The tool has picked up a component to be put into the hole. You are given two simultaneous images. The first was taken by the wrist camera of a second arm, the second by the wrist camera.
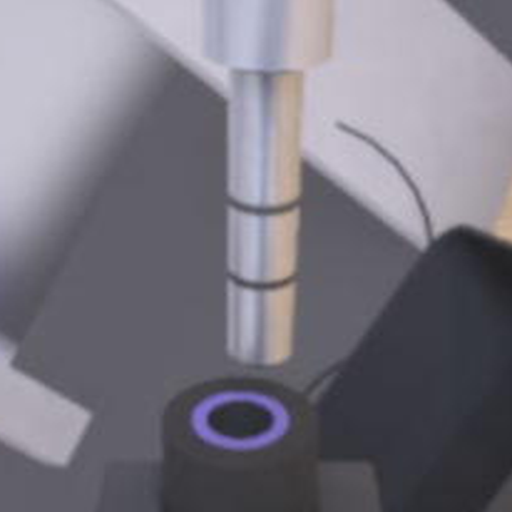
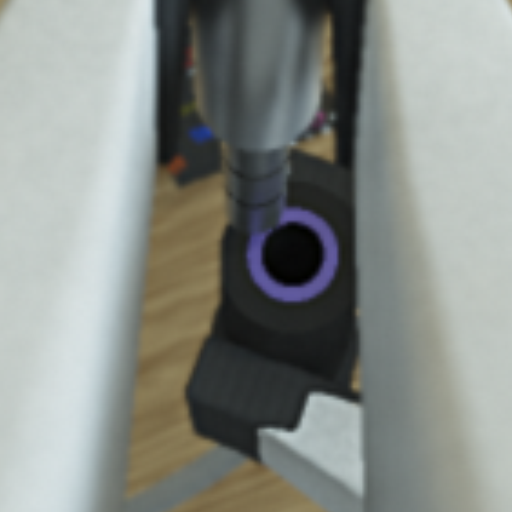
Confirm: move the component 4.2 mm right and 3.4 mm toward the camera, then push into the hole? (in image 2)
Yes. It's already straight, so go ahead.
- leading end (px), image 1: [260, 355]
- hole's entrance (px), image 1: [240, 419]
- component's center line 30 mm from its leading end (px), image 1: [267, 52]
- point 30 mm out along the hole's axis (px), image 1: [243, 119]
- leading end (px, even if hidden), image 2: [254, 206]
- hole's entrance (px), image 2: [292, 254]
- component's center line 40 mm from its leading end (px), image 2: [259, 40]
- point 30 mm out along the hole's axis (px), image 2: [302, 147]
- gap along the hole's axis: 4.1 mm
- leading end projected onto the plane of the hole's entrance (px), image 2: [253, 219]
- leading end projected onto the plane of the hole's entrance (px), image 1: [259, 390]
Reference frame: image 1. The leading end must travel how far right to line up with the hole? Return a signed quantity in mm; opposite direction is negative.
-1.8
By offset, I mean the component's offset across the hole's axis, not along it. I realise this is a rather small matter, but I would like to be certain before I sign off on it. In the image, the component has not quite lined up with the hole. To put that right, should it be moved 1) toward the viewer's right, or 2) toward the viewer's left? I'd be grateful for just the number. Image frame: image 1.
2
